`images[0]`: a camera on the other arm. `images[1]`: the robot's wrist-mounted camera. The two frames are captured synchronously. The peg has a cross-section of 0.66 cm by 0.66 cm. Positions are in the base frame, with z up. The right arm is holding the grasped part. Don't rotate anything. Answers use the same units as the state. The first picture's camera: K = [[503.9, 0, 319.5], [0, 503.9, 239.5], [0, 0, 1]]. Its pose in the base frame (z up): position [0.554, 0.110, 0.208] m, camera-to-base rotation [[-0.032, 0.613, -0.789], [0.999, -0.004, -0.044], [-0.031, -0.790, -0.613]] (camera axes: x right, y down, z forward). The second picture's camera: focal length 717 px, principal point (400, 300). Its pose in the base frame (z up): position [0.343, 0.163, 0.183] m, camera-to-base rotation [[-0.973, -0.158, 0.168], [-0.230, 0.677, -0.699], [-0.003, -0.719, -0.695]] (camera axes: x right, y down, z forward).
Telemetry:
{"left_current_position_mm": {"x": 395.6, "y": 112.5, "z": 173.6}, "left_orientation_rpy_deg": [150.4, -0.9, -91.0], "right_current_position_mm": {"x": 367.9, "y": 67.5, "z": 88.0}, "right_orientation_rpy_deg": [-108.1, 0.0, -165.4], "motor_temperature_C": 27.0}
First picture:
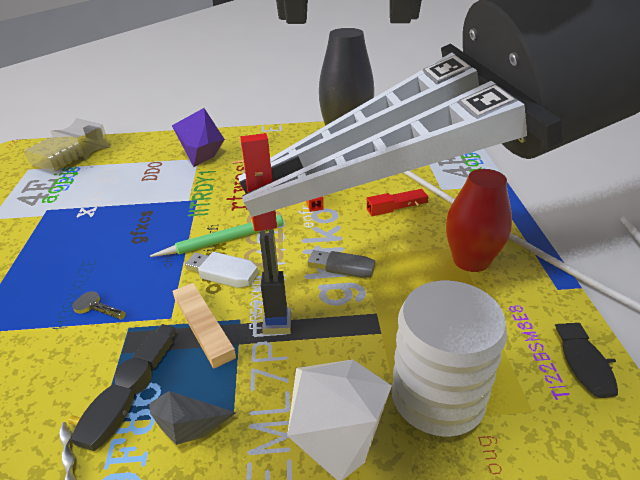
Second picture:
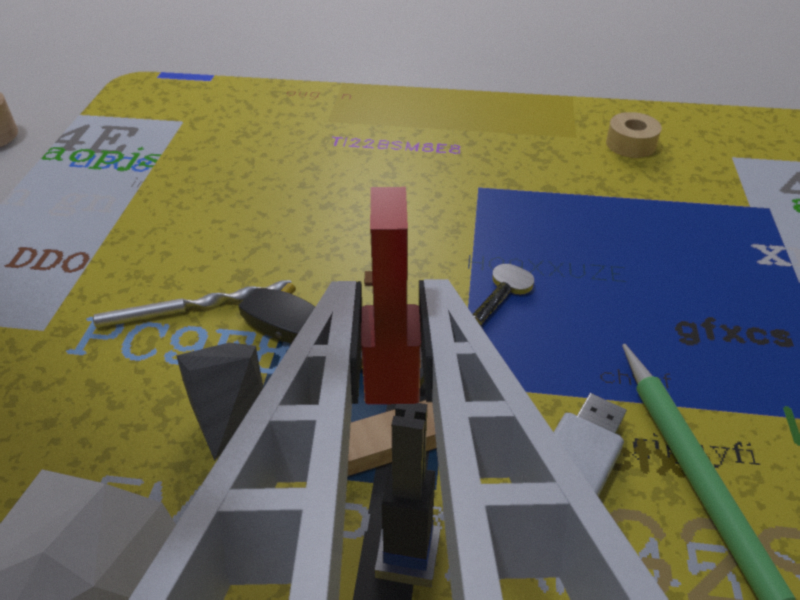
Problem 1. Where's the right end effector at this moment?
{"x": 367.9, "y": 67.5, "z": 88.0}
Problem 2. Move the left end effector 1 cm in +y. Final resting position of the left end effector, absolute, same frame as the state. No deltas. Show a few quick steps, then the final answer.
Now at {"x": 395.6, "y": 112.5, "z": 173.6}
Move by {"x": 0.0, "y": 10.0, "z": 0.0}
x: 395.6 + 0.0 = 395.6
y: 112.5 + 10.0 = 122.5
z: 173.6 + 0.0 = 173.6
=> {"x": 395.6, "y": 122.5, "z": 173.6}
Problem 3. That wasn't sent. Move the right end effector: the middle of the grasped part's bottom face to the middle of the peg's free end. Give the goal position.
{"x": 364.2, "y": 67.3, "z": 78.9}
